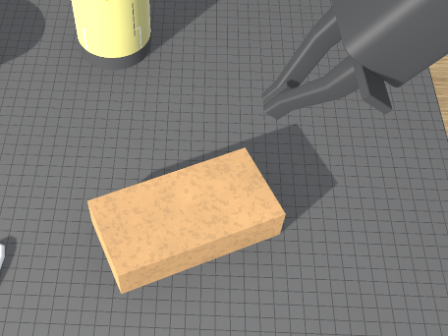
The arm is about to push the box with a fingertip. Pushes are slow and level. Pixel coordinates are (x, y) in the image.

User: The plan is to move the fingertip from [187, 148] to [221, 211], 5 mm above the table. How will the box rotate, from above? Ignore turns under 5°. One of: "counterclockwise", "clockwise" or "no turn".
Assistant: clockwise

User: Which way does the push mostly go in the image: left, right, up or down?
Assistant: down
